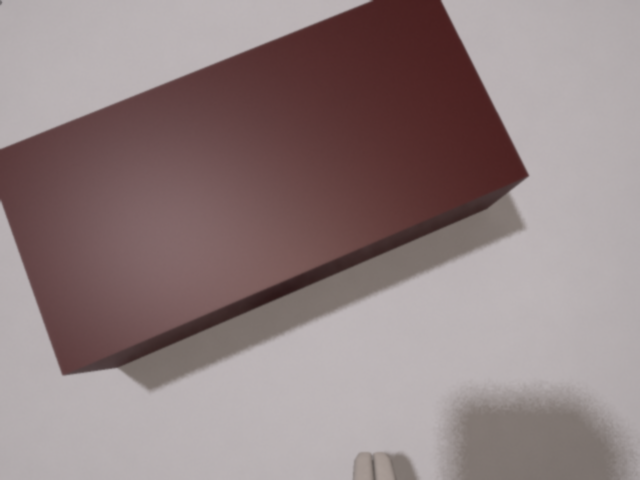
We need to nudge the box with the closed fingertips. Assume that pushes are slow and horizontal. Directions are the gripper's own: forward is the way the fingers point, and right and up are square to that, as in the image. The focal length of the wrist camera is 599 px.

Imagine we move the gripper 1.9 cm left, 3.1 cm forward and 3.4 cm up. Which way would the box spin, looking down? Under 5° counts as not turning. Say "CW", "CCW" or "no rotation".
no rotation

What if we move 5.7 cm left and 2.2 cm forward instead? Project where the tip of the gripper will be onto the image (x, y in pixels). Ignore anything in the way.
(108, 370)
